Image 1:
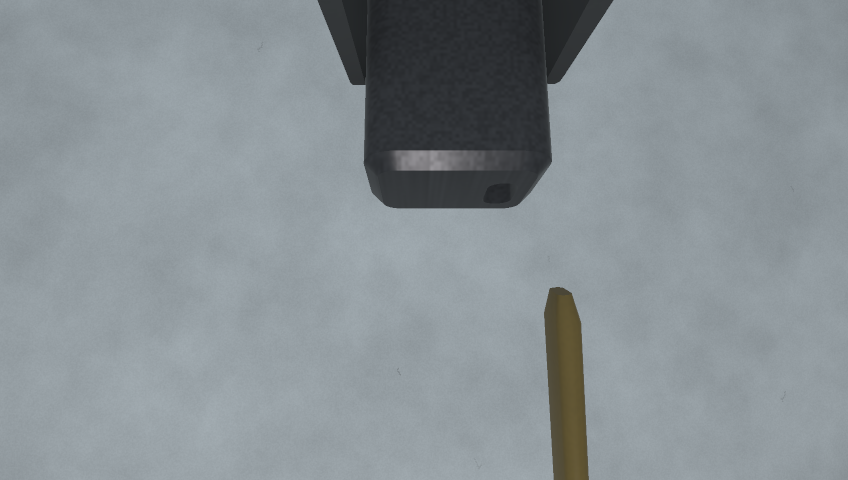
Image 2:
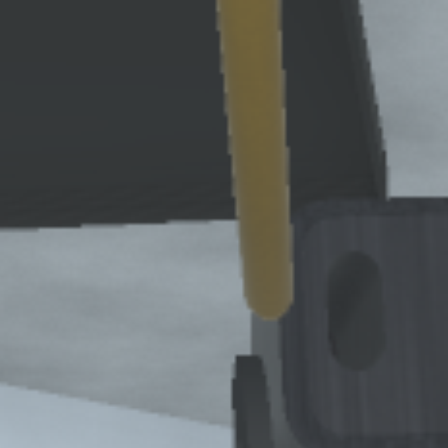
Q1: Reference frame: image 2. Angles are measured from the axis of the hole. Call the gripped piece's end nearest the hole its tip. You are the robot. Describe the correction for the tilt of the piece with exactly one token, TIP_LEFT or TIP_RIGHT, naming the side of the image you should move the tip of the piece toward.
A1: TIP_LEFT
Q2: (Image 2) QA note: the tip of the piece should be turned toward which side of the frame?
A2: Left
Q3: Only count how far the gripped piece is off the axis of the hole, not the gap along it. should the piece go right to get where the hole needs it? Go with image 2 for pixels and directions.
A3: yes
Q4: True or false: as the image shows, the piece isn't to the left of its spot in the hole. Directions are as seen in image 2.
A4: False
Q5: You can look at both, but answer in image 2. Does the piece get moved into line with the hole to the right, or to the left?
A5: right
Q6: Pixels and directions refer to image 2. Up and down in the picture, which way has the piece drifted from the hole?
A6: Down
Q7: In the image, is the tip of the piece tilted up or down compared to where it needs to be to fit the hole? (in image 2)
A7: down
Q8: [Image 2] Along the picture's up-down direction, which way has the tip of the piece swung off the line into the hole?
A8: Downward
